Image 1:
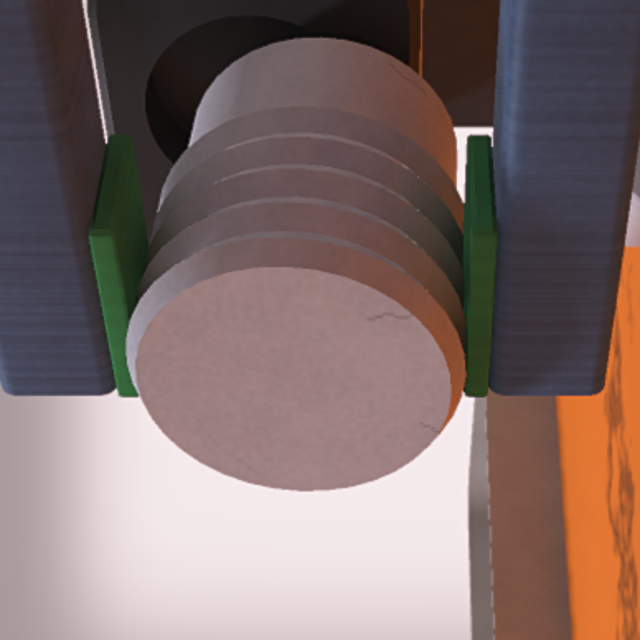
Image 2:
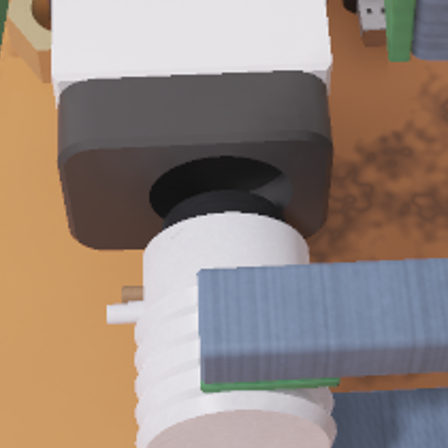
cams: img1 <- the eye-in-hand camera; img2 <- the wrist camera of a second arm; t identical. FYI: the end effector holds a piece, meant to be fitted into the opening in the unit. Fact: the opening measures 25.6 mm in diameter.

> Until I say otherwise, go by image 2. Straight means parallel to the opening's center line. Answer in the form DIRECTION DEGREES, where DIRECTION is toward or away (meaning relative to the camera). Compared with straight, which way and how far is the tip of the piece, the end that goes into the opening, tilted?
away 3.1

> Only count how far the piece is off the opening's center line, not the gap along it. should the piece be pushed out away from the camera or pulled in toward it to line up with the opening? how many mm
pulled in toward the camera, 8.8 mm
